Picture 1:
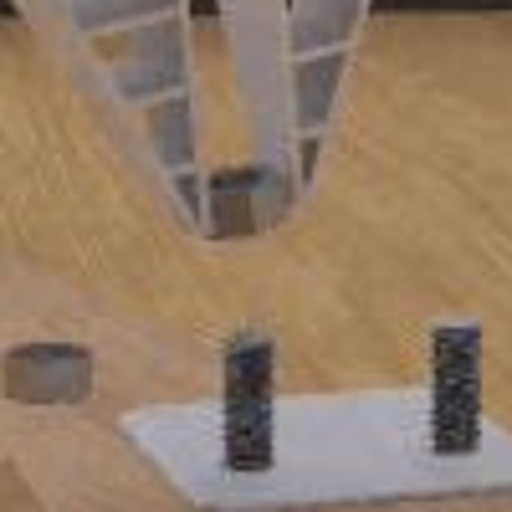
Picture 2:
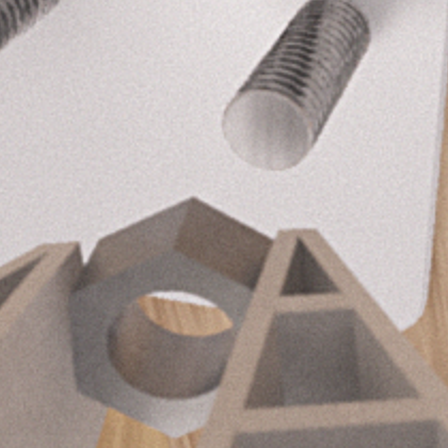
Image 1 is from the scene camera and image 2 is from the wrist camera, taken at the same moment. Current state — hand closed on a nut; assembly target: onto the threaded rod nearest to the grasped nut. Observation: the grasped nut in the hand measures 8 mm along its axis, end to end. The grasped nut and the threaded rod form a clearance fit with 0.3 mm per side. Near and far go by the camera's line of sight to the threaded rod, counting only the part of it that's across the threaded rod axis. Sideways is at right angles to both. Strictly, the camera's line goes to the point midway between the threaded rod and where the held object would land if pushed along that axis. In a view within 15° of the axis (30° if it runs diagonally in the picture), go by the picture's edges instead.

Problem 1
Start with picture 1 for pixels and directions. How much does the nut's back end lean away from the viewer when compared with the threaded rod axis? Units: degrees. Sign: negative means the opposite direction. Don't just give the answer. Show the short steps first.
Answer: If it were straight, the nut would be seen about 79° from end-on
It's seen about 71° from end-on
Its back end leans 79 - 71 = 8° toward the viewer, so its leading end points away from the viewer
Answer: -8
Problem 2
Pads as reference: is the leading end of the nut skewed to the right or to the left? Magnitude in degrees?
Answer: 0 degrees
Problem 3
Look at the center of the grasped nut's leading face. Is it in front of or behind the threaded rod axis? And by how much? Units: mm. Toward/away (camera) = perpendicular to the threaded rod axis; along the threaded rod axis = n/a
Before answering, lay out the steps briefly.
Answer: Picture 1: leading end at (241, 224), threaded rod at (248, 333)
Picture 2: leading end at (194, 285), threaded rod at (266, 132)
Let g be the gap along the axis, d the offset away from picture 1's camera, and s the offset to the right in picture 1
s ≈ -1.4 mm
In picture 1 it looks 19.8 mm out along the axis: 0.97 g + 0.23 d = 19.8
In picture 2 it looks 14.6 mm out along the axis: 0.6 g + 0.78 d + 0.16 s = 14.6
Solving: g = 19.5 mm, d = 4.0 mm
Answer: behind, 4.0 mm
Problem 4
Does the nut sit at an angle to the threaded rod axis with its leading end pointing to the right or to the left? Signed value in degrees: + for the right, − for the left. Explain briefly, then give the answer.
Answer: Leading end at (241, 224)
10 mm back along its center line: (233, 172)
If it were straight, that would be at (242, 169)
The difference has a component of 8.9 px to the left
At about 5.54 px/mm, that's 8.9 / 5.54 = 1.6 mm
Its back end leans asin(1.6 / 10) = 9° that way, so its leading end points to the right
Answer: +9
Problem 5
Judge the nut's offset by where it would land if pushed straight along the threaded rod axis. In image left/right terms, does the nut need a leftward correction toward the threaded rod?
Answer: No
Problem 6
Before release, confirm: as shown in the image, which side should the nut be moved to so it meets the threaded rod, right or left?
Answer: Right
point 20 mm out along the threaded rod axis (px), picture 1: (249, 225)
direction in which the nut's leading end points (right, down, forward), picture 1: [0.13, 0.96, 0.25]
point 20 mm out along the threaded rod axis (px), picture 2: (188, 251)
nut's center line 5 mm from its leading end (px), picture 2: (182, 320)
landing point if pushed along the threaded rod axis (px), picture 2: (267, 167)
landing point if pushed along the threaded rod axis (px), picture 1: (240, 328)
